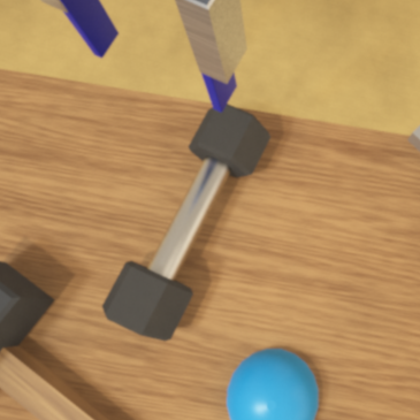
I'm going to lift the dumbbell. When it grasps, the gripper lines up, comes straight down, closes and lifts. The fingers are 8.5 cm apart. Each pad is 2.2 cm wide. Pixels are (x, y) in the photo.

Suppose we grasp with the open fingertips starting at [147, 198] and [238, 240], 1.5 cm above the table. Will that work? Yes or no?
Yes
